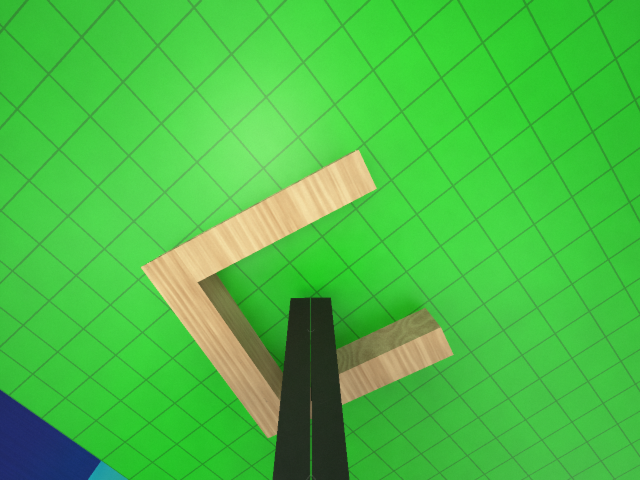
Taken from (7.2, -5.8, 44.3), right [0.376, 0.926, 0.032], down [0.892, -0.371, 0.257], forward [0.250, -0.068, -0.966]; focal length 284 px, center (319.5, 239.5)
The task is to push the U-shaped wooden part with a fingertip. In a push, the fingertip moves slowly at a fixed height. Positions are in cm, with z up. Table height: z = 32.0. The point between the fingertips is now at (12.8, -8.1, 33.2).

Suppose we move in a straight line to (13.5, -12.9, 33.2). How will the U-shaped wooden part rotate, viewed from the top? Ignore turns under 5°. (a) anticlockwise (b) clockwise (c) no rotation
c

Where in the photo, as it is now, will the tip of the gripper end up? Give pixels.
(219, 358)

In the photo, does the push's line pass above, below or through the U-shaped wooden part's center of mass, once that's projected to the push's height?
Through it

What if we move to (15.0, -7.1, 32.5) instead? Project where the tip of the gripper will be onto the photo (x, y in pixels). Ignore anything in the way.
(349, 330)

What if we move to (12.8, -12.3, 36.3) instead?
(196, 395)

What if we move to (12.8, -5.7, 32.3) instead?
(359, 279)
